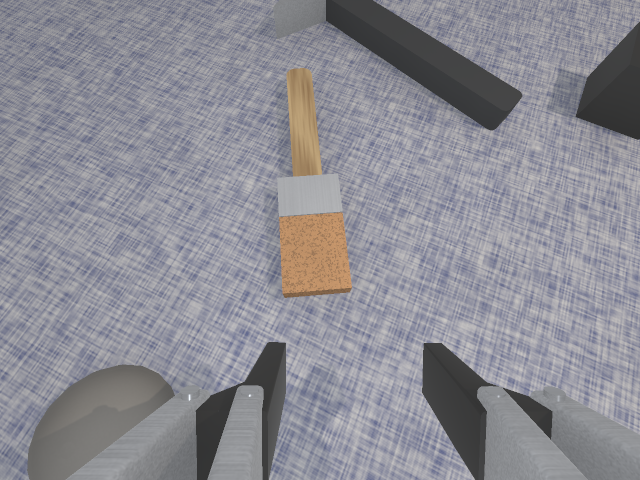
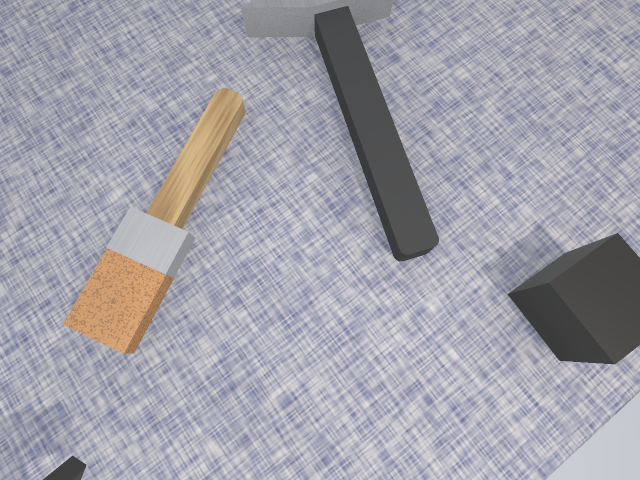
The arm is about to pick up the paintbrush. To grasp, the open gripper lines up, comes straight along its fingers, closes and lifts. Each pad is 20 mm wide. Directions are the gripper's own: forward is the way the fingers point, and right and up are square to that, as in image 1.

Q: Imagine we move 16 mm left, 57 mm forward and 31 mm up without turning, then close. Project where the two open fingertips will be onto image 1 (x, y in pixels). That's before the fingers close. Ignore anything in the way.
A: [267, 265] and [361, 266]

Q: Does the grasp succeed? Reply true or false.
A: true

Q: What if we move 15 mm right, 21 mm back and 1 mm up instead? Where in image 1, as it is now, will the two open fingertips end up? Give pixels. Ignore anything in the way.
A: [328, 394] and [492, 395]

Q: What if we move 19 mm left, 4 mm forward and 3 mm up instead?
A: [239, 354] and [371, 355]

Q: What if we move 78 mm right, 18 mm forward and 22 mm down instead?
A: [467, 397] and [584, 398]

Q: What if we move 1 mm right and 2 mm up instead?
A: [289, 362] and [426, 362]
